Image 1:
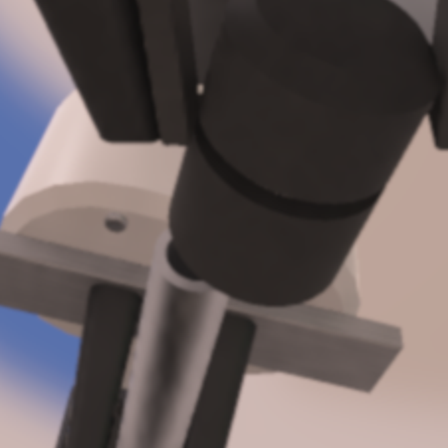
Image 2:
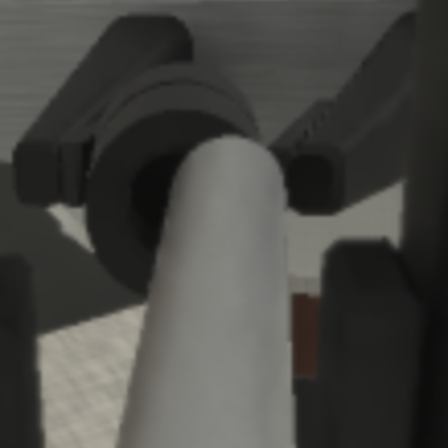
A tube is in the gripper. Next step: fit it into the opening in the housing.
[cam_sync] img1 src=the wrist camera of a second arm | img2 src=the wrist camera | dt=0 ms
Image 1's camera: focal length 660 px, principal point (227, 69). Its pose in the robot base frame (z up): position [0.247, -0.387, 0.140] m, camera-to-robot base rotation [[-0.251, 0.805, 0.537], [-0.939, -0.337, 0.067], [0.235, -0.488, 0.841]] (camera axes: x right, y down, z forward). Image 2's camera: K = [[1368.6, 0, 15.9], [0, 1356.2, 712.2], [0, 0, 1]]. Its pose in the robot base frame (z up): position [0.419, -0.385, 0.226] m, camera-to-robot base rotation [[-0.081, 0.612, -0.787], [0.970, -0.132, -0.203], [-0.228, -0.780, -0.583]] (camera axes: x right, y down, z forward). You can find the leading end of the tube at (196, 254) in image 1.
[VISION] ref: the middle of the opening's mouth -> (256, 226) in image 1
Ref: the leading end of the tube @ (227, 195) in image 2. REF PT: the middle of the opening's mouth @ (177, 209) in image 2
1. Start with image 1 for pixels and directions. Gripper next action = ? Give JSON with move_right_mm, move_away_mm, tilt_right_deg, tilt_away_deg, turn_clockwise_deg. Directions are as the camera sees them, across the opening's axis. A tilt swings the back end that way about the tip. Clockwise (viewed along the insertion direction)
{"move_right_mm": 4.7, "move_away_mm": -2.9, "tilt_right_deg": -3, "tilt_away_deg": -1, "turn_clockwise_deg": 0}
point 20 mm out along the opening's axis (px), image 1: (209, 340)
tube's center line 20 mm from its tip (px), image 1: (172, 354)
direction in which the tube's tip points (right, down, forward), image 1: [0.18, -0.79, -0.58]
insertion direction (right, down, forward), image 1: [0.24, -0.78, -0.58]
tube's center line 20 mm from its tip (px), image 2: (221, 268)
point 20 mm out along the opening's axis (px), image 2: (178, 276)
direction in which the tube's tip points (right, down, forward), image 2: [0.15, -0.57, 0.81]
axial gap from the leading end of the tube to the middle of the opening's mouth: 10.7 mm
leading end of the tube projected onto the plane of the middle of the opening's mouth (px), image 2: (223, 164)
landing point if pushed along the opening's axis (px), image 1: (219, 188)
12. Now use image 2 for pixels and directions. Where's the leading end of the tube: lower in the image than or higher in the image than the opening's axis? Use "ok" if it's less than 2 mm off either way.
higher
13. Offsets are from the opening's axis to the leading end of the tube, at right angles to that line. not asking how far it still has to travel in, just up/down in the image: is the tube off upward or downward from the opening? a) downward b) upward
b
